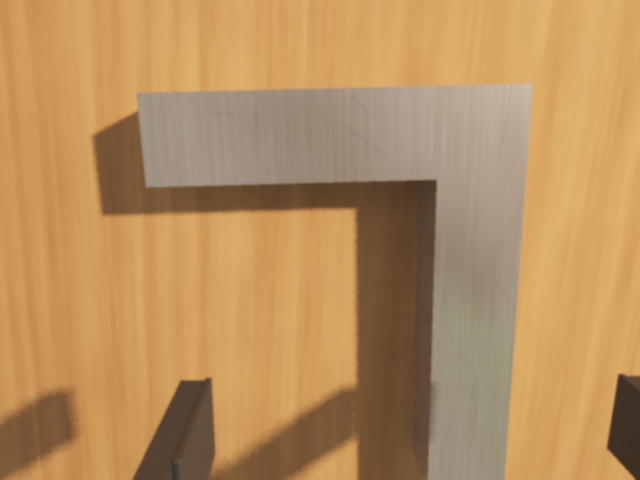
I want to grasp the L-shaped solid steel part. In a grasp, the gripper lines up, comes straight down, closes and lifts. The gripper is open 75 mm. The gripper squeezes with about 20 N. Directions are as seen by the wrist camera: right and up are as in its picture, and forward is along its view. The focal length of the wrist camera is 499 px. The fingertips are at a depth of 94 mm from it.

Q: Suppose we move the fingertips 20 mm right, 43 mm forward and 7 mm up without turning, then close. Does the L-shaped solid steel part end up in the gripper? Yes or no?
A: Yes

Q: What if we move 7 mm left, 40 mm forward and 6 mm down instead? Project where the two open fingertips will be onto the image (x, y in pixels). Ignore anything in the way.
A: (218, 385) and (498, 382)

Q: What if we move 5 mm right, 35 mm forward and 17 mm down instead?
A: (262, 434) and (552, 430)
